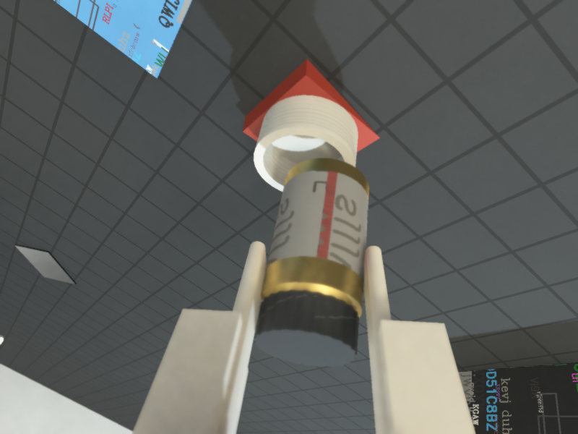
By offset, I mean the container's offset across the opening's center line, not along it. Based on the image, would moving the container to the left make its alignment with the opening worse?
No

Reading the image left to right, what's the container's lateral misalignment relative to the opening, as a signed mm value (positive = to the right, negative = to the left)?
+10.3 mm

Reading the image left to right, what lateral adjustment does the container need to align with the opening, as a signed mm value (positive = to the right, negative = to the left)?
-10.3 mm

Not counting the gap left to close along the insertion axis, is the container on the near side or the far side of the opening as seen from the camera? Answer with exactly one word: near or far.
near

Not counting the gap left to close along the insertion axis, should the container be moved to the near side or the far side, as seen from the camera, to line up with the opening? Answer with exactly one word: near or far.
far

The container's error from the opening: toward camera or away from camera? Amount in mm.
Toward camera, 1.7 mm.
